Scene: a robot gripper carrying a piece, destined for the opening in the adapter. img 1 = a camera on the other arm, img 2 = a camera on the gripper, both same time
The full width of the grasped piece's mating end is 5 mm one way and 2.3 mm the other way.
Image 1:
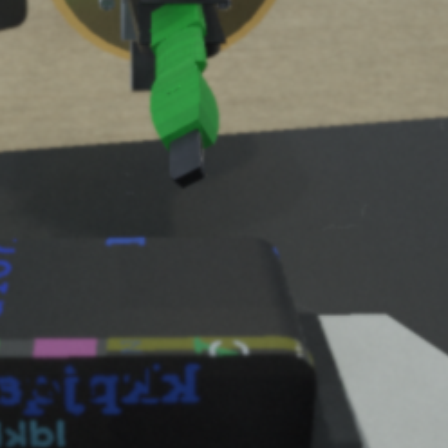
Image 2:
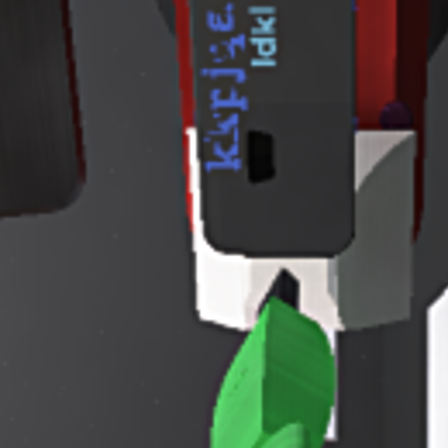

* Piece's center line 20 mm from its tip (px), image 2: (274,381)
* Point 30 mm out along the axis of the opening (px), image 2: (244,246)
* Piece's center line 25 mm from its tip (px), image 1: (183,103)
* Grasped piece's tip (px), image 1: (190,178)
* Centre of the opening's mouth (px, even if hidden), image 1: (168,296)
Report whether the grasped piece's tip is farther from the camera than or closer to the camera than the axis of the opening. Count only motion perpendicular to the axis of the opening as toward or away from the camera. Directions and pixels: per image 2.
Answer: Farther
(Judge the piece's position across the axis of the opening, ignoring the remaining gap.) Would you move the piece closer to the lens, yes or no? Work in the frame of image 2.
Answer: Yes
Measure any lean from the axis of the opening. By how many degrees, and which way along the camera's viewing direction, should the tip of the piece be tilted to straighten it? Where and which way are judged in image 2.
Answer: 2° away from the camera
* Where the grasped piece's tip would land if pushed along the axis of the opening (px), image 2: (290,200)
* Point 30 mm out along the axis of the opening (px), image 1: (155,152)
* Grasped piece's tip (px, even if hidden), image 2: (280,290)
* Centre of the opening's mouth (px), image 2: (260,157)
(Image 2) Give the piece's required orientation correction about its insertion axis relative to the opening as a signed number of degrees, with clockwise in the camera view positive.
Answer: -31°
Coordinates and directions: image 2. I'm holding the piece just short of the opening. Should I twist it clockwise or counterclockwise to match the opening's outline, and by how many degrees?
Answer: Counterclockwise, 31 degrees.
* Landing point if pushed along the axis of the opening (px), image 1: (213,322)
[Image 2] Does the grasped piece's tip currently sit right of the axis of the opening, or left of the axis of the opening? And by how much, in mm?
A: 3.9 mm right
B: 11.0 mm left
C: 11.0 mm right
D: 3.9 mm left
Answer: A
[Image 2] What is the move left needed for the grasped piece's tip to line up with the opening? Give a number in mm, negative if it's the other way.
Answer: 3.9
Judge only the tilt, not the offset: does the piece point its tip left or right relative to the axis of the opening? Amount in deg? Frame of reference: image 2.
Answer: 1° left
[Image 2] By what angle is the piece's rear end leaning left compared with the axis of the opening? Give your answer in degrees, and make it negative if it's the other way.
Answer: -1
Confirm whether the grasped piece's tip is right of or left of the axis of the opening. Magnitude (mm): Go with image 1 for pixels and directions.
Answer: 4.2 mm right
